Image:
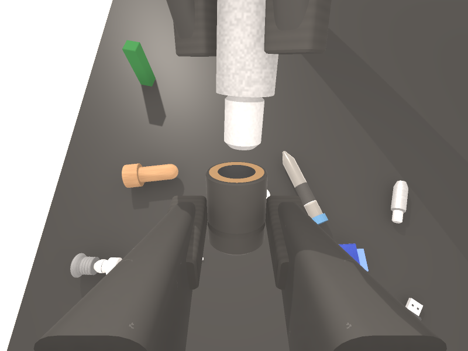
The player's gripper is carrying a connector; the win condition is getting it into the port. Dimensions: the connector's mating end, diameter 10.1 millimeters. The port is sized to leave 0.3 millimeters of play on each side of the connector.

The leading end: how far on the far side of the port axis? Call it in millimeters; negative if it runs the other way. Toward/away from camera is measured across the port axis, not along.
0

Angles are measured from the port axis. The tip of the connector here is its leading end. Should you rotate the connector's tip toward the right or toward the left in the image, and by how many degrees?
Toward the right, 2°

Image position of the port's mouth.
(236, 171)

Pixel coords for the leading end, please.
(242, 146)

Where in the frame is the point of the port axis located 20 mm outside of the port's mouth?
(236, 98)

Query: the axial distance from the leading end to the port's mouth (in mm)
7

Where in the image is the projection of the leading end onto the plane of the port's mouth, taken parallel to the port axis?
(241, 170)

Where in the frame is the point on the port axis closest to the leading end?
(236, 146)

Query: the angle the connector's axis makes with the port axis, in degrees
3
